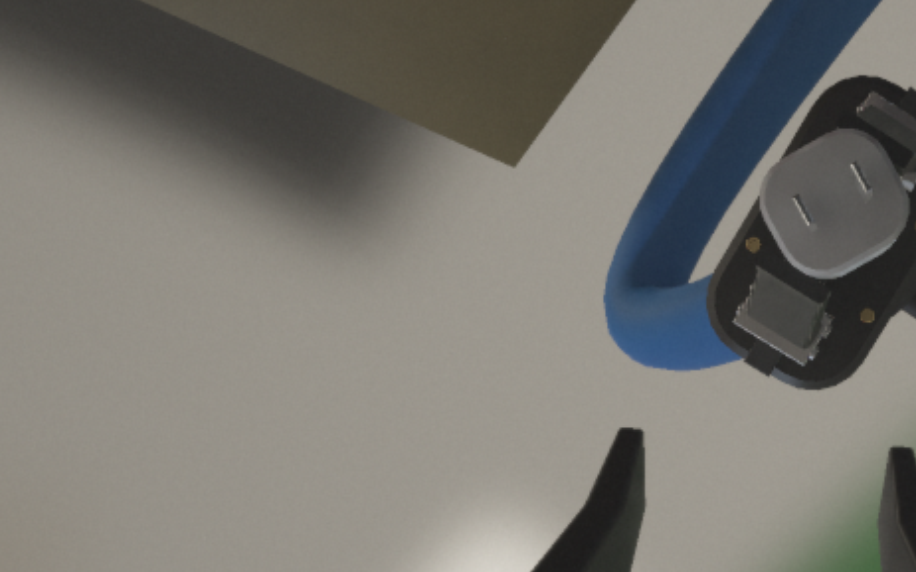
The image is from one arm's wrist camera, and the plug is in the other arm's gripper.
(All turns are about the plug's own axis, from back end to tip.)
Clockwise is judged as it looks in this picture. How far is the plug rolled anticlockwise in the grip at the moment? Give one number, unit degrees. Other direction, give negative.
-29
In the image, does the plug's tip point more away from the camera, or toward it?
toward
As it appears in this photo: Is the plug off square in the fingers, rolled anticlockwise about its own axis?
no
